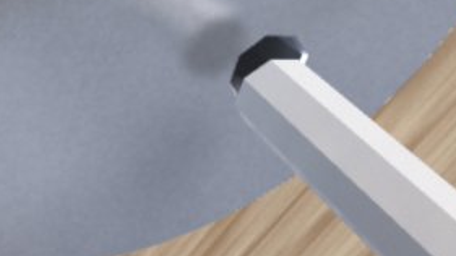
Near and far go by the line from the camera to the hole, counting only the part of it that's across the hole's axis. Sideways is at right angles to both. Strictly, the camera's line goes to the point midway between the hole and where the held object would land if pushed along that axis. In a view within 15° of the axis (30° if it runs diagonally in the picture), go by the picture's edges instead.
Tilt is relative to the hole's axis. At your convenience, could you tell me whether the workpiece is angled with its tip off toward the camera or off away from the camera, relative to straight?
Away

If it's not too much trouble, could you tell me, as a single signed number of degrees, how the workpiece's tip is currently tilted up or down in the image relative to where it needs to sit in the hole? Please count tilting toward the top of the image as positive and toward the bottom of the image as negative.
+2°

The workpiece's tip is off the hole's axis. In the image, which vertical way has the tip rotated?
Up

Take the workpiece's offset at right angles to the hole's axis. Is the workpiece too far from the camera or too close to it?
Too close to the camera, by 2.6 mm.
